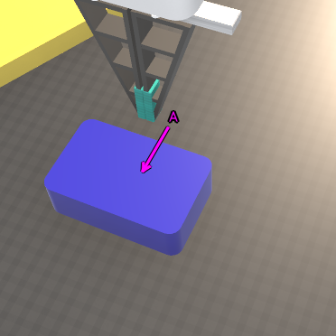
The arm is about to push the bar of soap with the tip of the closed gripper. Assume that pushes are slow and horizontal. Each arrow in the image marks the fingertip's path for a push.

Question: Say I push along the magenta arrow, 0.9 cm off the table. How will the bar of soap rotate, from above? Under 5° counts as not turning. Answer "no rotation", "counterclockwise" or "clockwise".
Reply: no rotation

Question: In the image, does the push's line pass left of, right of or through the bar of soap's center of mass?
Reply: Through it

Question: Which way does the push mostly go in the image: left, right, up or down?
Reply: down

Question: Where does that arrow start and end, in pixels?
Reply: From (167, 127) to (142, 170)
